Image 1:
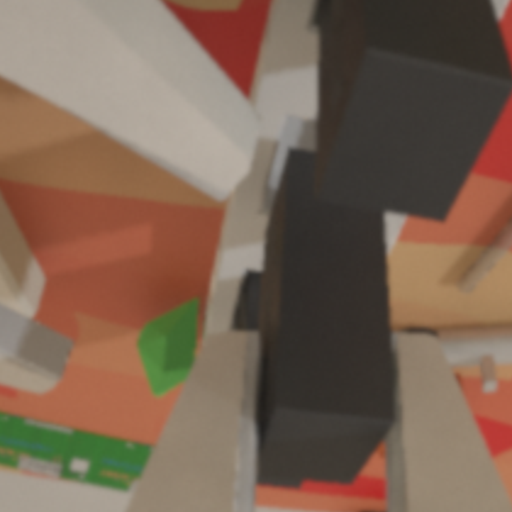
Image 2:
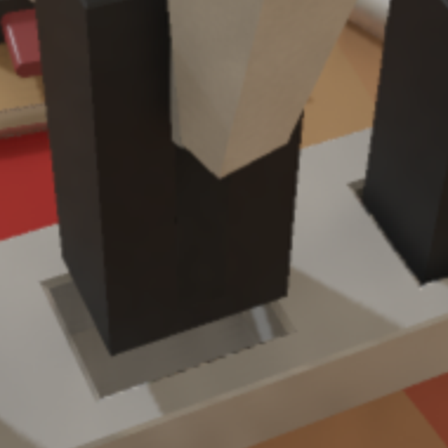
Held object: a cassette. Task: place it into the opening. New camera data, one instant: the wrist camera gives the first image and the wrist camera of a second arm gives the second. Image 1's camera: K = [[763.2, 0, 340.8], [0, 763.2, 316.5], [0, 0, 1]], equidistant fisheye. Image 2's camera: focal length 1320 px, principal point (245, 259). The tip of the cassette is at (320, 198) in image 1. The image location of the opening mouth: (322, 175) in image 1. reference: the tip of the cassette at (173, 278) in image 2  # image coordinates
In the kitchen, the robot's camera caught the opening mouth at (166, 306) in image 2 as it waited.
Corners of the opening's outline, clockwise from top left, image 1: (286, 117), (388, 137), (352, 226), (261, 211)
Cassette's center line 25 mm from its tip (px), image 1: (319, 296)
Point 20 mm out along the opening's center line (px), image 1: (321, 248)
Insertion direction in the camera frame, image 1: [-0.01, -0.82, 0.58]
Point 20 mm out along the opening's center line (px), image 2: (164, 206)
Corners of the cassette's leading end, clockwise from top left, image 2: (61, 259), (230, 206), (287, 298), (110, 358)
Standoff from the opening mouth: 5.4 mm
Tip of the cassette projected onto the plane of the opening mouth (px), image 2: (174, 303)
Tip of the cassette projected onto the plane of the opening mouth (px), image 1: (320, 179)
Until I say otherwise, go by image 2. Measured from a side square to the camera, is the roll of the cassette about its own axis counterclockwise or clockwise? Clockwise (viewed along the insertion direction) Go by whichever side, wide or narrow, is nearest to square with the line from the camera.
Counterclockwise
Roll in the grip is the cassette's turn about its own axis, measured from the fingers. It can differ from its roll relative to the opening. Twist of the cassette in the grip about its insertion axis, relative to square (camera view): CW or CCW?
CW
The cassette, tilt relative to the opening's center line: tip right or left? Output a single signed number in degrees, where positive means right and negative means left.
-0.2
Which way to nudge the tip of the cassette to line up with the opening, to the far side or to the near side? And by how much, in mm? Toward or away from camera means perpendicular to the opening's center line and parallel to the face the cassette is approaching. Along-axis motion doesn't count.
0.4 mm to the near side
